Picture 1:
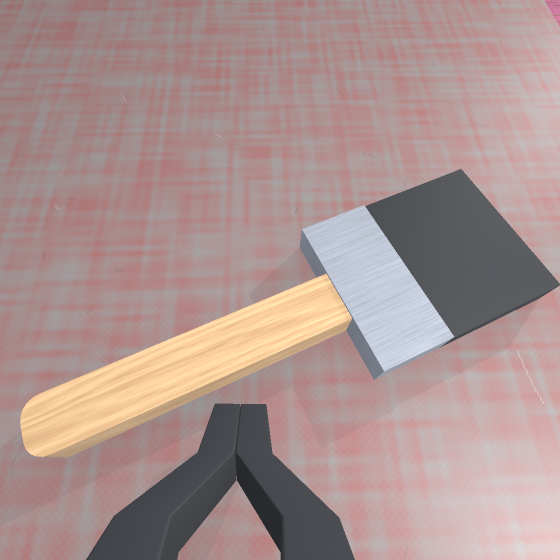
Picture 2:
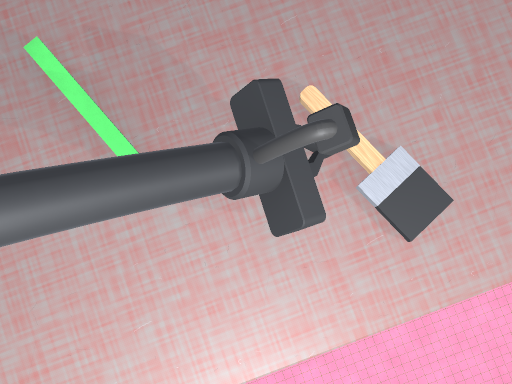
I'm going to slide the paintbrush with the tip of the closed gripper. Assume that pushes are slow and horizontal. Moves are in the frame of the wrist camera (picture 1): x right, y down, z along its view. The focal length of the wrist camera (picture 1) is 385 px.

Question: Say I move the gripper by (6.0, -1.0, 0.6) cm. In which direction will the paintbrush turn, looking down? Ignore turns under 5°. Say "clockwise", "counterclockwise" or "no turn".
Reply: no turn
